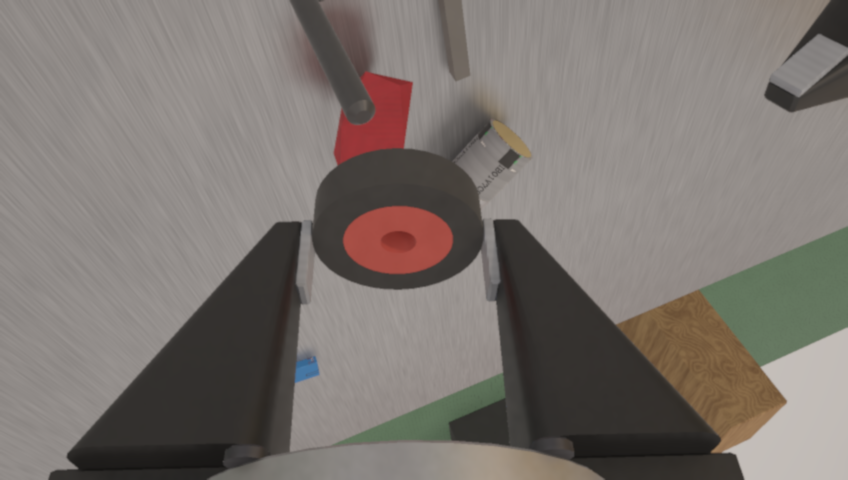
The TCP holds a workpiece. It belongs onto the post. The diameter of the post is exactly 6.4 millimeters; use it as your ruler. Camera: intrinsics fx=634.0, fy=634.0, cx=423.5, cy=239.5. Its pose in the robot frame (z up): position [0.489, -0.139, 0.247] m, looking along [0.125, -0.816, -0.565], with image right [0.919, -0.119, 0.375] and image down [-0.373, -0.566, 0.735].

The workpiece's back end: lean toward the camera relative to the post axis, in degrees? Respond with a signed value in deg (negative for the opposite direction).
6
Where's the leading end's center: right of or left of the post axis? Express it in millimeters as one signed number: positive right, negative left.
-1.8
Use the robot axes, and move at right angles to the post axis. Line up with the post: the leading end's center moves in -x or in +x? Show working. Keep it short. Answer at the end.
Move right ≈ 1.8 mm, along [0.99, 0.15, 0.00]
Move away from the camera ≈ -4.2 mm, along [0.15, -0.99, 0.00]
x: 1.8 × 0.99 + -4.2 × 0.15 = 1.2 mm
So: +x
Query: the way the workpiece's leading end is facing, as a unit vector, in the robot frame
[0.34, -0.05, -0.94]
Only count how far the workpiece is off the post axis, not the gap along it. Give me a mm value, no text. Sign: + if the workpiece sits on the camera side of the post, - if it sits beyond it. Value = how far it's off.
-4.2
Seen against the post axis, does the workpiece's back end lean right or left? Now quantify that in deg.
left, 19 deg
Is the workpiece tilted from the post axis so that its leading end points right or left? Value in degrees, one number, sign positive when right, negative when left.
19
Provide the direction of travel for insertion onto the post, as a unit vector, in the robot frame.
[0.00, 0.00, -1.00]
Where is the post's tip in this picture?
[363, 117]
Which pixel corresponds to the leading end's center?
[397, 204]
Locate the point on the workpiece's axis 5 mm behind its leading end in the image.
[398, 224]
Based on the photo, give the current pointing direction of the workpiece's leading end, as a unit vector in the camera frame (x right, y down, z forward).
[-0.04, -0.79, 0.62]
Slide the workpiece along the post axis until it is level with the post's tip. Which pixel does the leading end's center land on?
[362, 134]
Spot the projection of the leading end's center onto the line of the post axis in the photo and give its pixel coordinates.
[399, 188]
